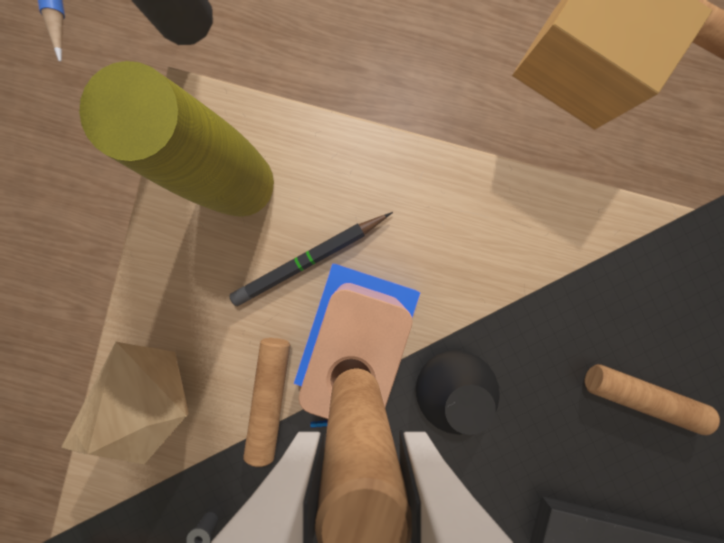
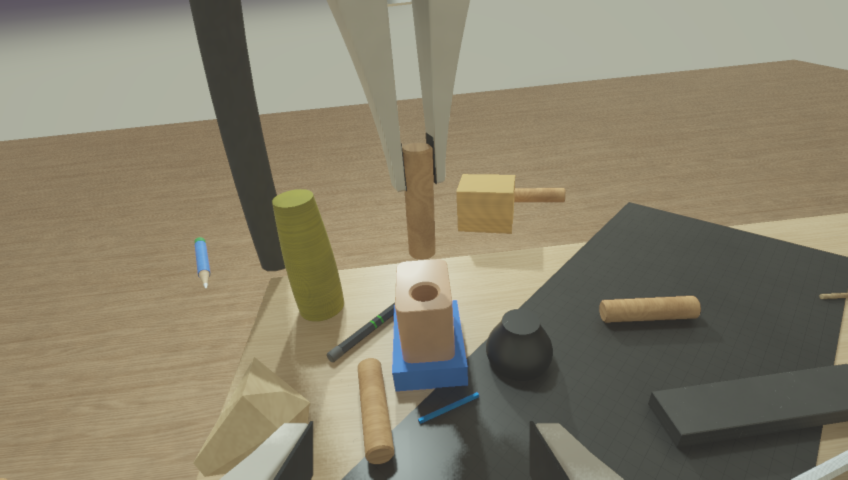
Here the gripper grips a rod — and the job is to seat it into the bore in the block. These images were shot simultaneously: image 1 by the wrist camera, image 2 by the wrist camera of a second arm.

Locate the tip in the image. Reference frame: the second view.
[422, 253]

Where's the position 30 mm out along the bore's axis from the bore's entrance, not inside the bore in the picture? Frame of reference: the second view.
[421, 260]

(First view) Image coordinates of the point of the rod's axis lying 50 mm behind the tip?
[359, 449]

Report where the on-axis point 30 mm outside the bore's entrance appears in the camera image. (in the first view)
[349, 402]

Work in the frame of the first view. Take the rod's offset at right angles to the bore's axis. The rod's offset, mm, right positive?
3 mm

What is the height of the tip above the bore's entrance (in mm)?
32 mm

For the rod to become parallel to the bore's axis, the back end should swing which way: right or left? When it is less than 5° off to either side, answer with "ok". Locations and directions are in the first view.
ok

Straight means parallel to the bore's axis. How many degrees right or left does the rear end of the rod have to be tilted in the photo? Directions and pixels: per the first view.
2.2° left.

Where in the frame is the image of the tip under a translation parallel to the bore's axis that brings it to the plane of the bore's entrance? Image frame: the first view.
[356, 370]

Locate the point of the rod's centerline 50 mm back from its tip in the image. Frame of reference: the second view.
[419, 193]

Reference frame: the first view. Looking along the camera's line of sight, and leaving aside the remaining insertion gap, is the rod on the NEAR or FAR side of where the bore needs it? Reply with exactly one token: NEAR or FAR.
NEAR

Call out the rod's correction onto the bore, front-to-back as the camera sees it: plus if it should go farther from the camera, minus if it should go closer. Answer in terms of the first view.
+6 mm

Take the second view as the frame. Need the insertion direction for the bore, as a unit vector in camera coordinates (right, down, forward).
[0.08, 0.84, 0.54]

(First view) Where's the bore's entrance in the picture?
[351, 380]

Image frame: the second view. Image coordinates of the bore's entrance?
[424, 291]

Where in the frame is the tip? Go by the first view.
[355, 391]

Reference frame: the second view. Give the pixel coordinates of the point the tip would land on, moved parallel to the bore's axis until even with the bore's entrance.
[425, 286]

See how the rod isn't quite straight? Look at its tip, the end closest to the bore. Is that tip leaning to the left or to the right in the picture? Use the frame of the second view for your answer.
Left

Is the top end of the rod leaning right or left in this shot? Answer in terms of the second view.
Right.
